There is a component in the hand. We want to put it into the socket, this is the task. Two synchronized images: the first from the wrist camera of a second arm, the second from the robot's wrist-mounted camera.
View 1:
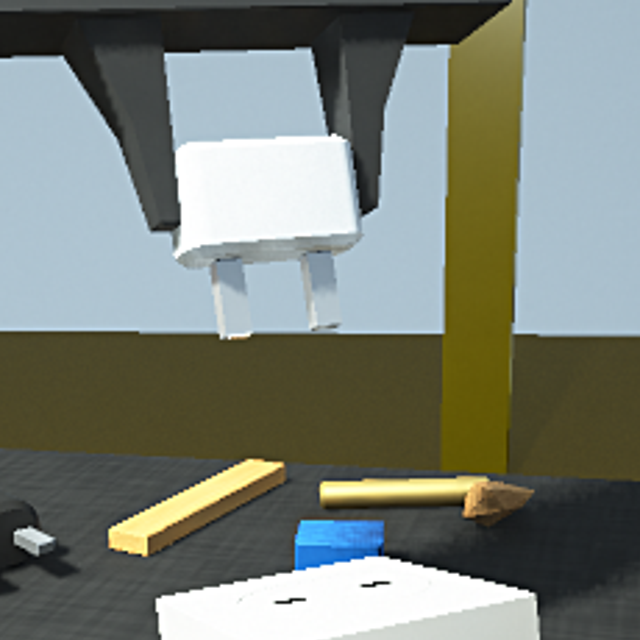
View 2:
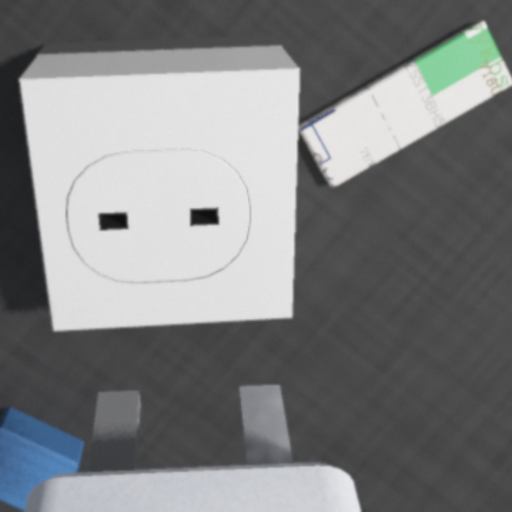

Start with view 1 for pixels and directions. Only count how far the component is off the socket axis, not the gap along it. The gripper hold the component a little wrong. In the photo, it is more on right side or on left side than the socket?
Left side
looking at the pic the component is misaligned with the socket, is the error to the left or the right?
to the left
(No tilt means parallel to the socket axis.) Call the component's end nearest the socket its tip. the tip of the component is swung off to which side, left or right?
right
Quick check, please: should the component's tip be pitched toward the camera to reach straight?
No
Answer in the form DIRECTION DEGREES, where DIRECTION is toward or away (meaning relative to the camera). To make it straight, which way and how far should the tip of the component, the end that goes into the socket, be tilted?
away 7
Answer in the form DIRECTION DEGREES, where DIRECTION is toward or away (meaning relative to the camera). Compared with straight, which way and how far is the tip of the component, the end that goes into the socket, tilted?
toward 7
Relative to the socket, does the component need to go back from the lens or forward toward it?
Back from the lens, 1.2 mm.
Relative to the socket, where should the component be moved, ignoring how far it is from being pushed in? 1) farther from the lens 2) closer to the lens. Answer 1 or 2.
1
